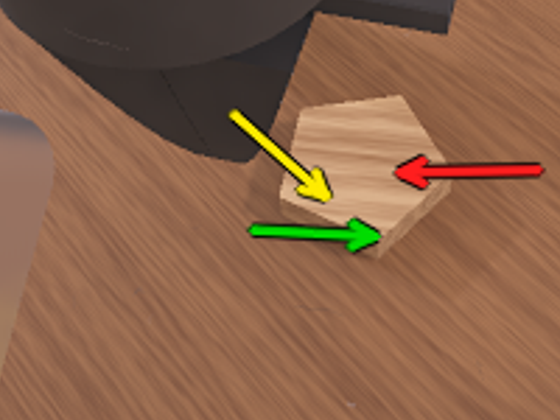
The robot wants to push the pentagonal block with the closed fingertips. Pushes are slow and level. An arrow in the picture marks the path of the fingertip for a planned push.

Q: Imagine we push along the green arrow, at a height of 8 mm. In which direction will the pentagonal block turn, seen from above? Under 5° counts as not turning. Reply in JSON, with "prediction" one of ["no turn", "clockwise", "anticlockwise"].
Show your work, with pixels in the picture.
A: The push goes from (253, 230) to (374, 236).
In the picture, it goes mostly right.
The center of mass is at (362, 170).
The push's line passes below the center of mass.
Pushing right, below the center of mass, turns it counterclockwise.
Answer: {"prediction": "anticlockwise"}
